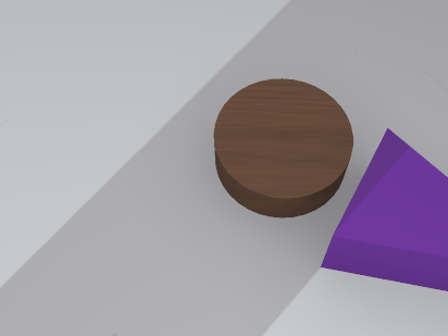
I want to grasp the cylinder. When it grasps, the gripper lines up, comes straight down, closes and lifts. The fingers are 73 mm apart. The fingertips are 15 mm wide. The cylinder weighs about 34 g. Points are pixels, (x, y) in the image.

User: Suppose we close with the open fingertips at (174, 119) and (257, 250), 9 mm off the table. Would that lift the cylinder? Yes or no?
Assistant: No
